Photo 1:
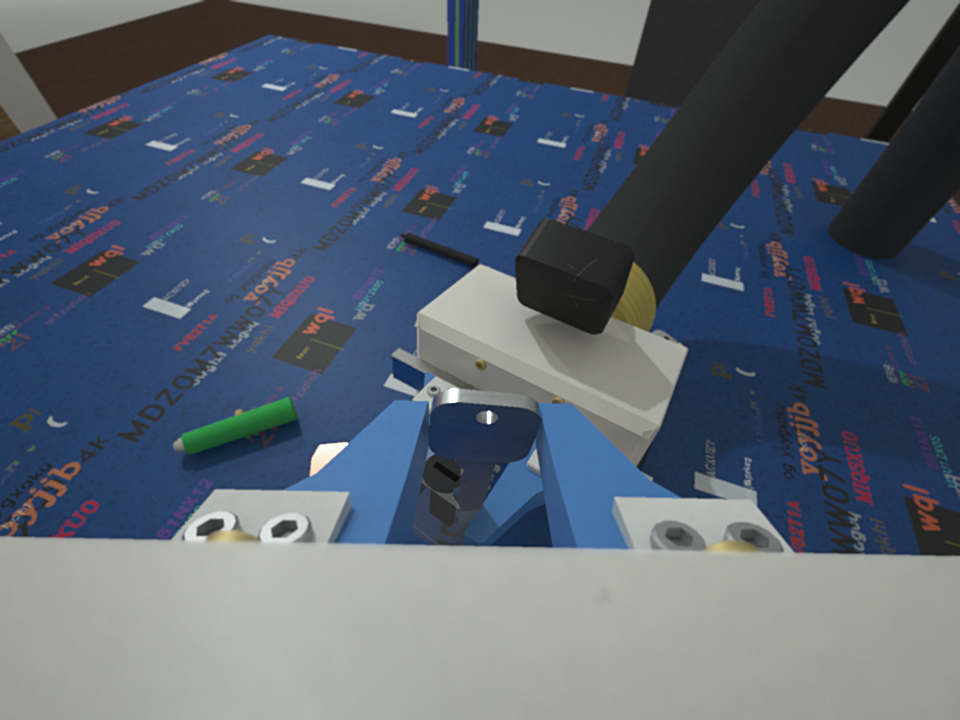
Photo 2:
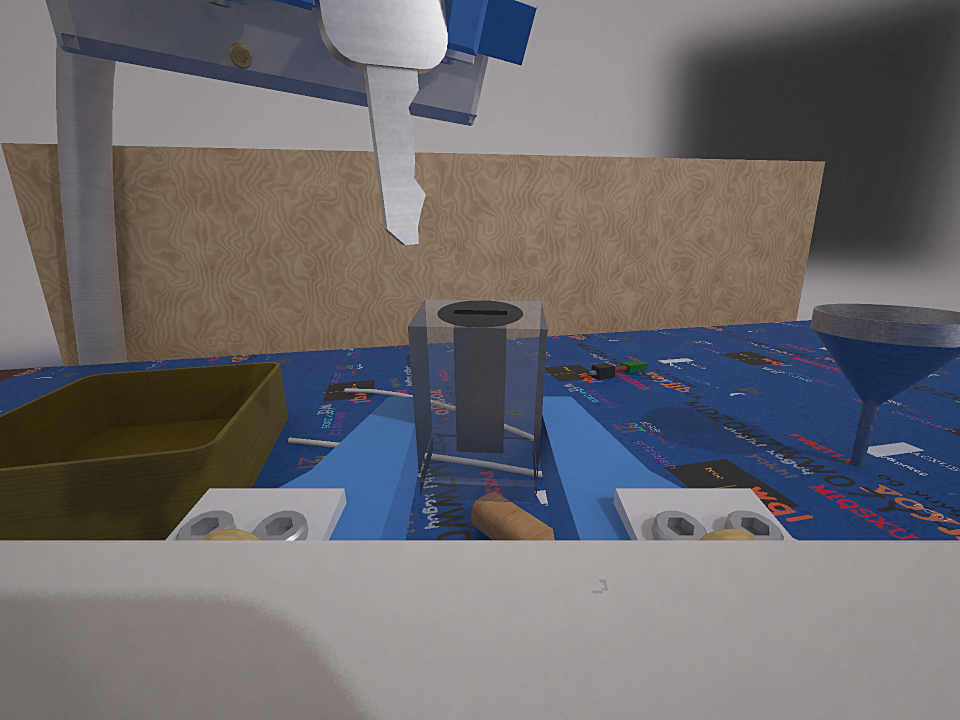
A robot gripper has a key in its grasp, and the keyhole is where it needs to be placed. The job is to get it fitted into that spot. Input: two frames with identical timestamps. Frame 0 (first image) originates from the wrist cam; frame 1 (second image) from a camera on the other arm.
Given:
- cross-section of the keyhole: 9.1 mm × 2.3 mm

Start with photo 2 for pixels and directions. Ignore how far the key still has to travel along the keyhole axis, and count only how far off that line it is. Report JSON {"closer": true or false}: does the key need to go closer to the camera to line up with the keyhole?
{"closer": true}
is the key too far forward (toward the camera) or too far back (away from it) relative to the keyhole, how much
too far back, 12.8 mm
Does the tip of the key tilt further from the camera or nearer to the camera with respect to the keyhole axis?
Nearer
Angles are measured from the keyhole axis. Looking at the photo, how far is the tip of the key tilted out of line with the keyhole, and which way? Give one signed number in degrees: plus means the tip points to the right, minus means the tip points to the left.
3°
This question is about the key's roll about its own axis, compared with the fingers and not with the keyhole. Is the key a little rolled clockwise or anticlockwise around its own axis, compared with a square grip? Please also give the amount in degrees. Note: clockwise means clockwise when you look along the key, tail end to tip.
0°
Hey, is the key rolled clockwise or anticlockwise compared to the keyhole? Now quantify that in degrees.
34° anticlockwise
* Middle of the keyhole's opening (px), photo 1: [446, 471]
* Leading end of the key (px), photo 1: [464, 507]
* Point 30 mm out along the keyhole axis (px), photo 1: [453, 406]
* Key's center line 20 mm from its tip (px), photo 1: [472, 472]
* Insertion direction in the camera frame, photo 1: [-0.11, 0.74, 0.67]
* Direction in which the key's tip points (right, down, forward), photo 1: [-0.12, 0.66, 0.75]
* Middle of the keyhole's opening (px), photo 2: [480, 312]
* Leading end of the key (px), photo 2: [410, 244]
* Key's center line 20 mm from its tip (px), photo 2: [396, 124]
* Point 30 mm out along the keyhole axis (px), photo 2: [480, 112]
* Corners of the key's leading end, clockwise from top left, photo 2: [401, 244], [414, 243], [418, 243], [405, 245]
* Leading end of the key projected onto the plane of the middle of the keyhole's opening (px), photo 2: [413, 294]
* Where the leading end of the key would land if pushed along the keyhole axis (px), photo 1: [461, 525]
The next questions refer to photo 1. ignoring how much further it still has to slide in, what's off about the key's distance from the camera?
it's too close
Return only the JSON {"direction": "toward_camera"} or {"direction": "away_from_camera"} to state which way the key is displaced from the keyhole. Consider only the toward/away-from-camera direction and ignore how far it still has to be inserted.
{"direction": "toward_camera"}
